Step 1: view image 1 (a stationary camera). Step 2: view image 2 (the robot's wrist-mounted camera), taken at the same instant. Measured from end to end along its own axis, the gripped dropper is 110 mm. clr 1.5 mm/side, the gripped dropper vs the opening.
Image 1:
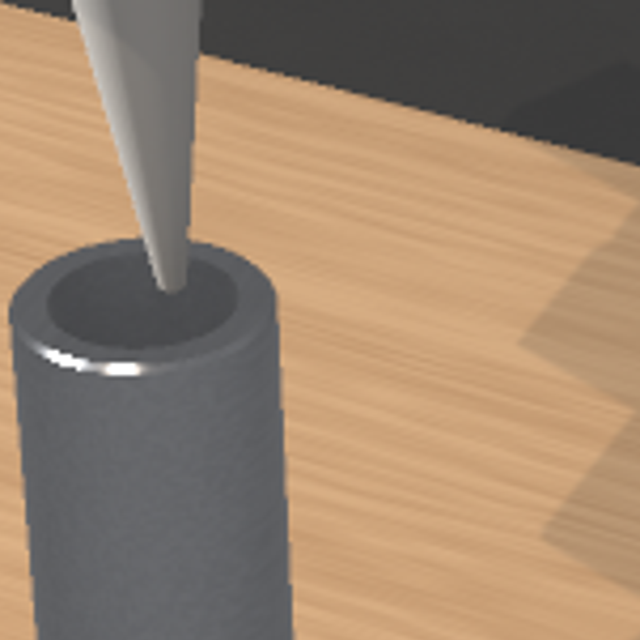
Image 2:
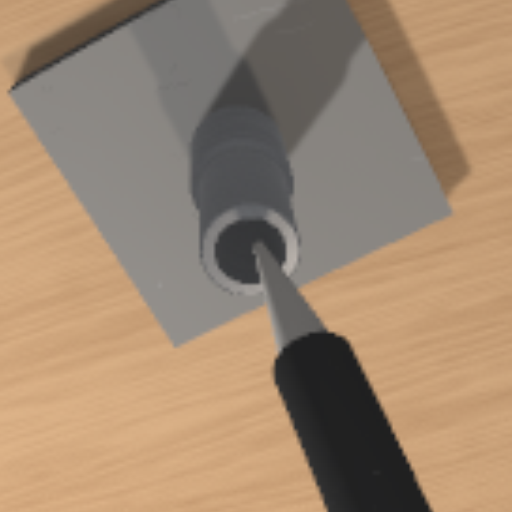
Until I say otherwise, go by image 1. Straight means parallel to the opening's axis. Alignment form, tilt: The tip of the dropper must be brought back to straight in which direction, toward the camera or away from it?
The tip must be brought back 17° toward the camera.
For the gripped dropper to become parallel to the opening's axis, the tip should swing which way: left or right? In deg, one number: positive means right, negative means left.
-2
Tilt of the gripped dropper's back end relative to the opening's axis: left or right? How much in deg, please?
2 degrees left
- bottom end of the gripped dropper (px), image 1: (172, 281)
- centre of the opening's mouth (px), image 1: (142, 300)
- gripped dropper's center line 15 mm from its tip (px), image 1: (150, 105)
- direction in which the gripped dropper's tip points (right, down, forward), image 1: [0.04, 0.57, 0.82]
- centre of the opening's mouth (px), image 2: (250, 251)
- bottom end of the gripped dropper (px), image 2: (258, 246)
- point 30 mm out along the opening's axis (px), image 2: (260, 329)
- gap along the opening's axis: 1 mm
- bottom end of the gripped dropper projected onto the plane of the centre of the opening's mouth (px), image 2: (258, 243)
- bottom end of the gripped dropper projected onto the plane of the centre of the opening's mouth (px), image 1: (173, 299)
